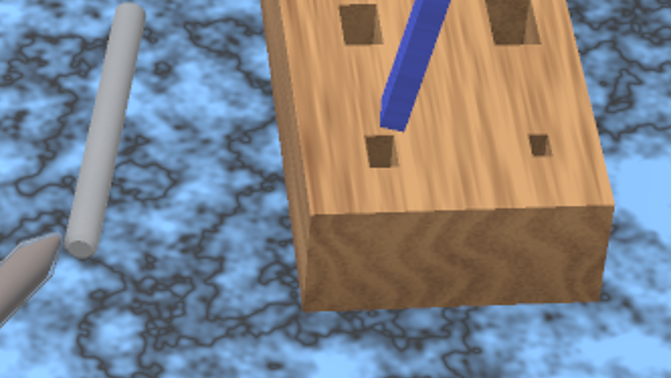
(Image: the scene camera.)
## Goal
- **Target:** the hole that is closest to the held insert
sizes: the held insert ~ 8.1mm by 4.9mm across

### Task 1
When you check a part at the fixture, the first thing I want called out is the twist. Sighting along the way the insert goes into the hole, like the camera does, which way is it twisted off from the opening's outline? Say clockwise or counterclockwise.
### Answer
clockwise
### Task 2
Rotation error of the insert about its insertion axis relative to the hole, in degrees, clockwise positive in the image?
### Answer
+9
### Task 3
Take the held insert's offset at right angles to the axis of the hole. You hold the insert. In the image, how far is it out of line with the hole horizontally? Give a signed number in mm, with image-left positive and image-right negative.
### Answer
-1.3 mm
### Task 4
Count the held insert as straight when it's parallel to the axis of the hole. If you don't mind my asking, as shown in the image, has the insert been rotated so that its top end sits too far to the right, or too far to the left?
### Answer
Its top end sits 10° too far to the right.
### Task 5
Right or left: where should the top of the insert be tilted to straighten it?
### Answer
left
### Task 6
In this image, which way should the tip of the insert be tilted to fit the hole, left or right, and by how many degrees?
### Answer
Right, 10 degrees
